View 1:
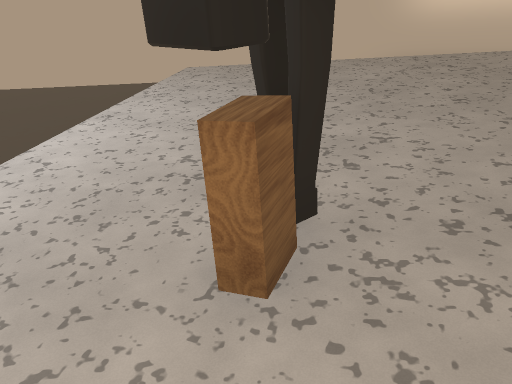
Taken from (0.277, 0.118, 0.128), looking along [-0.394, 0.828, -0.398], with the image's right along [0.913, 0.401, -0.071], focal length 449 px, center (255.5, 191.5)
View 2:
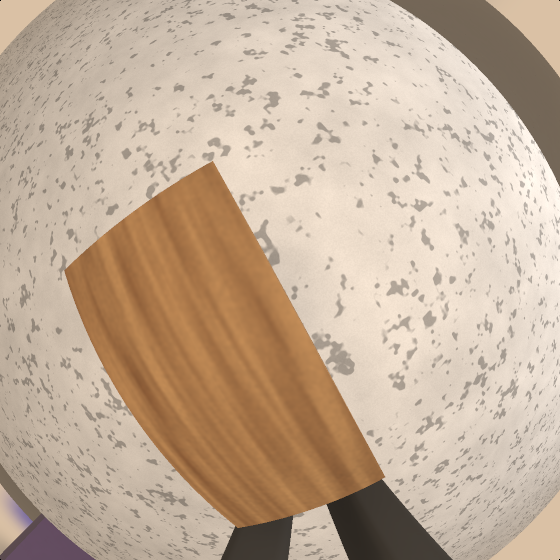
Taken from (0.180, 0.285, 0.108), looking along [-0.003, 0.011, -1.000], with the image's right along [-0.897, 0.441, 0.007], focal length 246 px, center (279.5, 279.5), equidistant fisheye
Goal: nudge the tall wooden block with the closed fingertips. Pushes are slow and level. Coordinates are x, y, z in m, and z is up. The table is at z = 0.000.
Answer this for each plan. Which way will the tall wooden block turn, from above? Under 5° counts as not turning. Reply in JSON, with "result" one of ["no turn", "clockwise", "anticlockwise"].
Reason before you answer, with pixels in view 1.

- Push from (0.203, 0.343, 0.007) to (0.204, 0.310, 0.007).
Center of mass: (254, 193)
Path: (308, 216) to (291, 243)
Looking along the push, its line passes 0.012 m left of the center of mass.
Pushing on the left turns it clockwise.
Answer: {"result": "clockwise"}
